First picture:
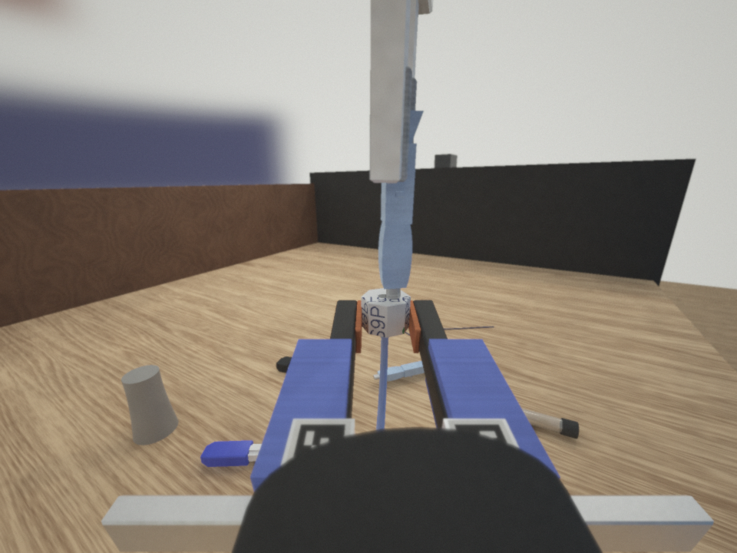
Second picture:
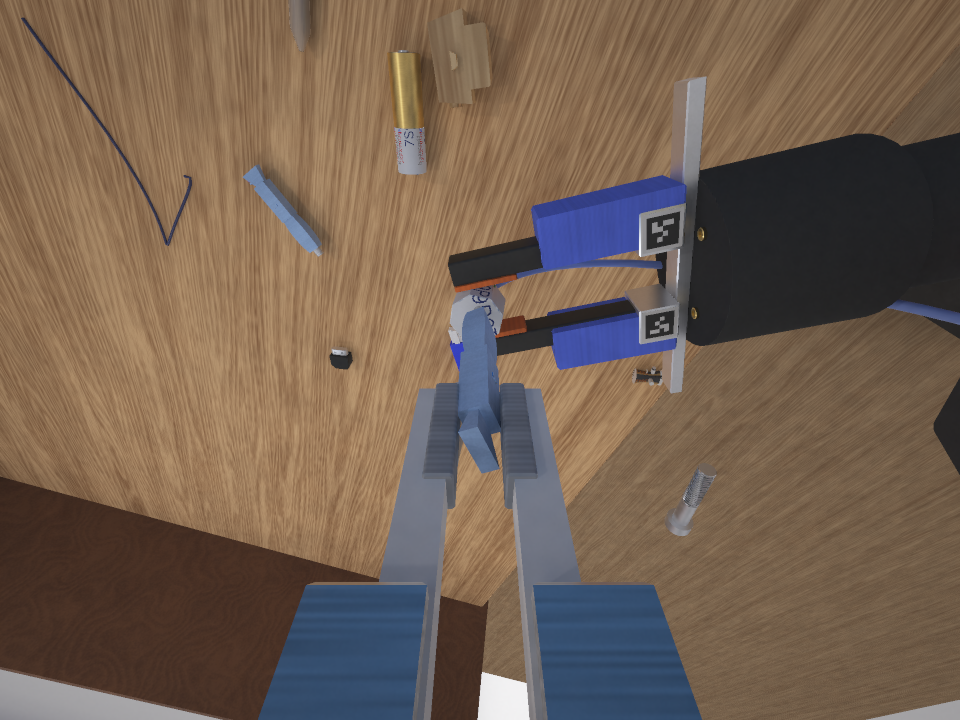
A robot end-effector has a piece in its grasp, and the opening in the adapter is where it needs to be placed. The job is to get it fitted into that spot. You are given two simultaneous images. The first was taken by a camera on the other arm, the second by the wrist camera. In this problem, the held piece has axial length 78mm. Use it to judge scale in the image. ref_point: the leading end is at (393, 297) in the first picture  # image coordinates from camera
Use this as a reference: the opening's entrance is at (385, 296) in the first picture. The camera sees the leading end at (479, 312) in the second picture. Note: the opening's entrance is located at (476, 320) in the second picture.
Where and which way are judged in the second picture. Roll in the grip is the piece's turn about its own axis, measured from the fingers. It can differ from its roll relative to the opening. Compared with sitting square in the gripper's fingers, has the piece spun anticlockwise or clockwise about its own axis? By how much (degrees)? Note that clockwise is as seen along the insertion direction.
Anticlockwise, 21 deg
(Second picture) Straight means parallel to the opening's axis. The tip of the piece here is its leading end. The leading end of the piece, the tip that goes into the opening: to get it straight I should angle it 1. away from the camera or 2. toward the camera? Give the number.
2
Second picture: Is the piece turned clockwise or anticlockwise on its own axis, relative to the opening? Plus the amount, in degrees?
Anticlockwise, 8 deg
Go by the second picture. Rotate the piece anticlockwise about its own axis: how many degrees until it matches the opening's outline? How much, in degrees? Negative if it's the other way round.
-8
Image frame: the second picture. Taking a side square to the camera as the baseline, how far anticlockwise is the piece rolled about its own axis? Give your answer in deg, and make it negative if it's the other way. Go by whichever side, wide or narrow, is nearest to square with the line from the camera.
21
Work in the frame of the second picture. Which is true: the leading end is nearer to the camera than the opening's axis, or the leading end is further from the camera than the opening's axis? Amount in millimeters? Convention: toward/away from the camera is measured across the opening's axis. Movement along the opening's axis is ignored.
Nearer, 4 mm
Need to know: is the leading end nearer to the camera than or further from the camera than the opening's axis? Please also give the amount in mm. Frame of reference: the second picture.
Nearer, 4 mm
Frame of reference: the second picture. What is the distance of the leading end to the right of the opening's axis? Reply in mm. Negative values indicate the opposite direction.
1
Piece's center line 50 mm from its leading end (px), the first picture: (397, 188)
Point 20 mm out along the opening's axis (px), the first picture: (386, 255)
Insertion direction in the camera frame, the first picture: [0.00, 0.95, 0.30]
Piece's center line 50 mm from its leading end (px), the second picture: (479, 385)
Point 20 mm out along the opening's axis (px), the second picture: (469, 345)
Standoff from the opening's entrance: 0 mm
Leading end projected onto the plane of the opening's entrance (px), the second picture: (479, 312)
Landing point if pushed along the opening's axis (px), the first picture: (393, 297)
